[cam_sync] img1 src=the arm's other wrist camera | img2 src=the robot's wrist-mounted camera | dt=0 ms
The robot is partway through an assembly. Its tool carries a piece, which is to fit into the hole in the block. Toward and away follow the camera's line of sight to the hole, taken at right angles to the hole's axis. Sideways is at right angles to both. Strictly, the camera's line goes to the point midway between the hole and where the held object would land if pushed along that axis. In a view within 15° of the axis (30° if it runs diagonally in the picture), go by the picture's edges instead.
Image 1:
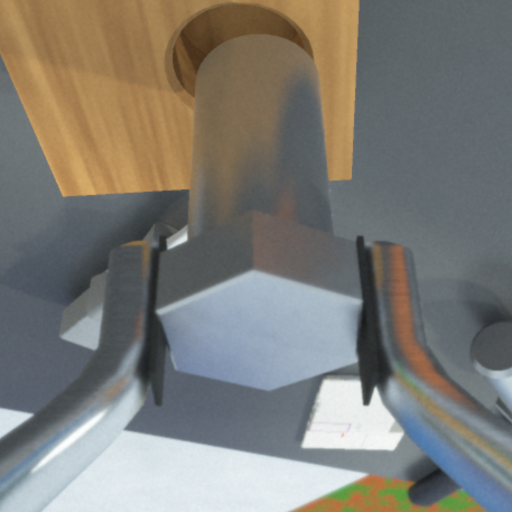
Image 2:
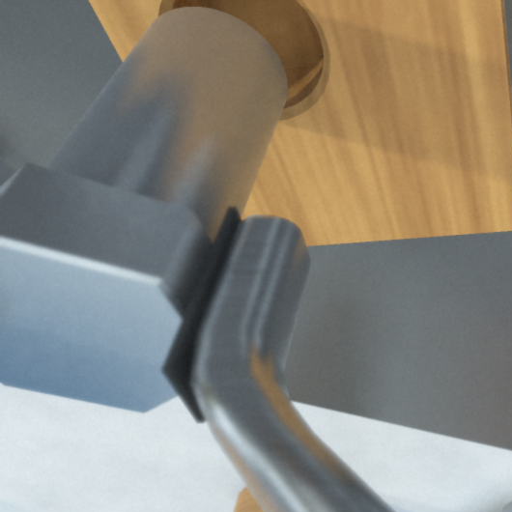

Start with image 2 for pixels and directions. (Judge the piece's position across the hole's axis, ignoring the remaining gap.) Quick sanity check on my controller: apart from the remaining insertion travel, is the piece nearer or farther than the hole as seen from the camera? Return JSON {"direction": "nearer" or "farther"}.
{"direction": "farther"}
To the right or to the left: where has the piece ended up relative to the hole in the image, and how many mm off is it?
To the left, 2 mm
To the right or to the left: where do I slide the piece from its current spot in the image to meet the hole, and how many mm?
To the right, 2 mm
